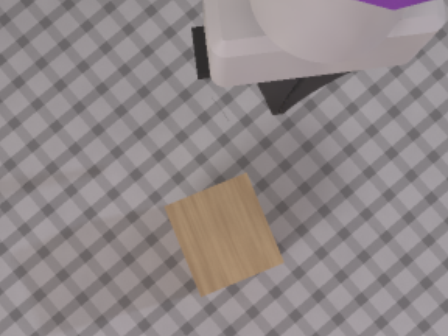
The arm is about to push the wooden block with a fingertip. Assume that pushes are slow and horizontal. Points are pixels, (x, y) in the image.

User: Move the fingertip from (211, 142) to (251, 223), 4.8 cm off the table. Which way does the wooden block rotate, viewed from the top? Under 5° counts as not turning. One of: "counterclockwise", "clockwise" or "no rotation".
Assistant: clockwise

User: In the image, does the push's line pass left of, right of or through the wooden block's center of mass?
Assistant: Right of it

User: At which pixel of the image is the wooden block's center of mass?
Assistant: (223, 237)

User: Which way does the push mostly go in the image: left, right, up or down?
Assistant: down
